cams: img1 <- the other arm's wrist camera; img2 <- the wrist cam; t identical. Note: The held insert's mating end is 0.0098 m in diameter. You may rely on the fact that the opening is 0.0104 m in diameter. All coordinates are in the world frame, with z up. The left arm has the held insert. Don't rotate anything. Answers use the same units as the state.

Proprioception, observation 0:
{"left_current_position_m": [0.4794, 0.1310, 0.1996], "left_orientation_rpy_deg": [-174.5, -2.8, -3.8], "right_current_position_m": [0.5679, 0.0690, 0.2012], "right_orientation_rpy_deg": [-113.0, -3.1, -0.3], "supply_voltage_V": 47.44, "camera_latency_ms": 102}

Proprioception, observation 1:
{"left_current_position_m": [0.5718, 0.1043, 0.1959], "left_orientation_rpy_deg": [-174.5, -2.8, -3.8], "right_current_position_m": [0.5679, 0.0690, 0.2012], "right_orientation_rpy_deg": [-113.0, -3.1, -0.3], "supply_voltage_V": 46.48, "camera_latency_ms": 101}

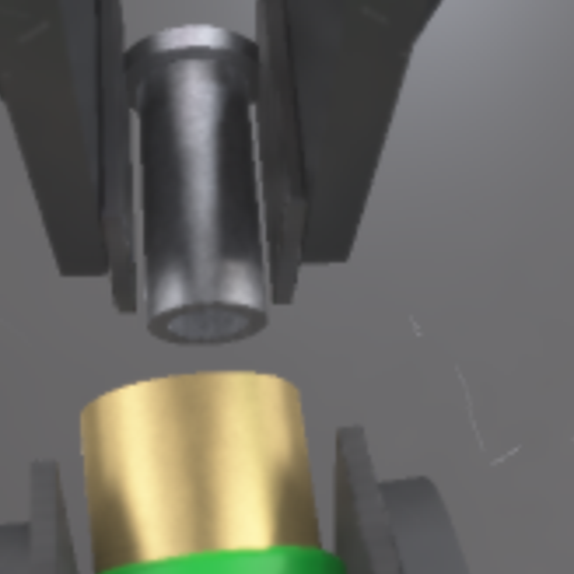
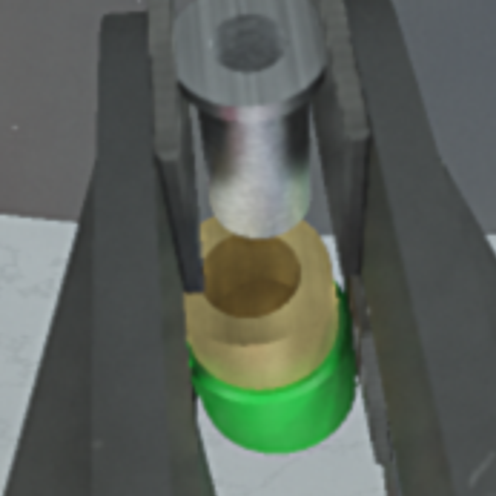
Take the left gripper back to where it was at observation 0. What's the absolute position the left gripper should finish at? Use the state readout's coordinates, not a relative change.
[0.4794, 0.1310, 0.1996]
